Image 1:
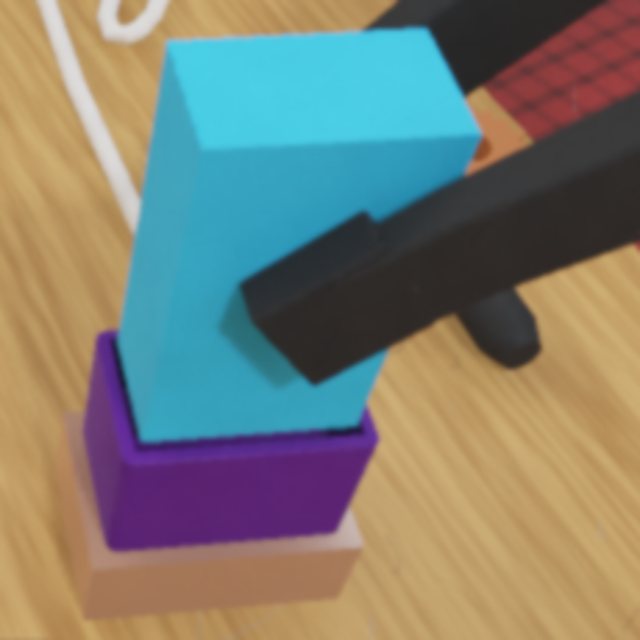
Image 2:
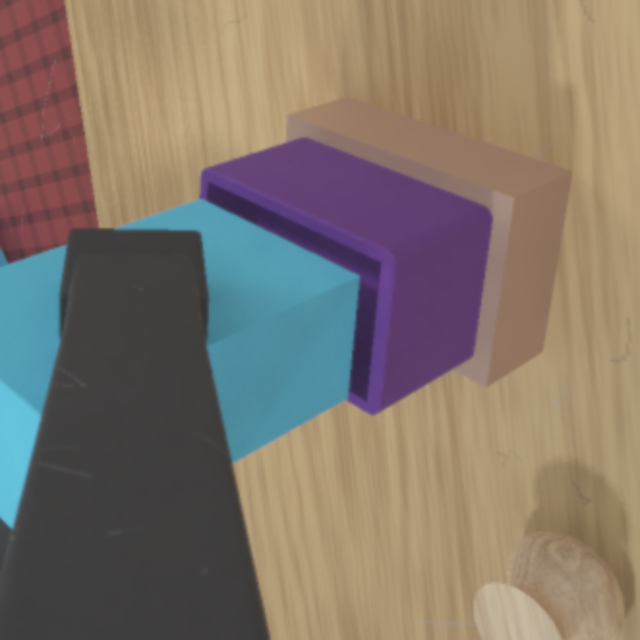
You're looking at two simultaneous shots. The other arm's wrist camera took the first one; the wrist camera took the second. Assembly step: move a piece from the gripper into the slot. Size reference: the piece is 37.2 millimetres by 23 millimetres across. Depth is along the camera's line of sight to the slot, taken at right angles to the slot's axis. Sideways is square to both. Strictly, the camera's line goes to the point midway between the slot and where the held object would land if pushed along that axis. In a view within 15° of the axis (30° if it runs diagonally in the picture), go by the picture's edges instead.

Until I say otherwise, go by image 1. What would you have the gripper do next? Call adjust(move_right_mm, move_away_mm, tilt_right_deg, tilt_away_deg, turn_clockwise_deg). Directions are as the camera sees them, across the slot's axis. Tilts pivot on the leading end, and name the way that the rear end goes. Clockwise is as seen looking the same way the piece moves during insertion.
adjust(0.2, 1.3, 0, 0, 0)

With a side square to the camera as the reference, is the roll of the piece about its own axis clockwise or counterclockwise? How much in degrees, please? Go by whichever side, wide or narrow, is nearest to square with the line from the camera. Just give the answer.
Counterclockwise, 25.0 degrees
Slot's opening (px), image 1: (234, 385)
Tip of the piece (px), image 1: (234, 382)
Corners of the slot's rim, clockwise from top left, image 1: (109, 338), (325, 324), (366, 434), (135, 452)
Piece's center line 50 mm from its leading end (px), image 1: (301, 149)
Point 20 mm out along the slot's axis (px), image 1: (257, 305)
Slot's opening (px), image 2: (282, 285)
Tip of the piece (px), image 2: (270, 293)
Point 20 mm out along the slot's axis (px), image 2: (199, 321)
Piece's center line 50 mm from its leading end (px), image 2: (34, 397)
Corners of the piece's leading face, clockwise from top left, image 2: (201, 198), (360, 275), (348, 398), (197, 307)
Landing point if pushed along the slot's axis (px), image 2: (279, 289)
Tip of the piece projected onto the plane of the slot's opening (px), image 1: (231, 390)
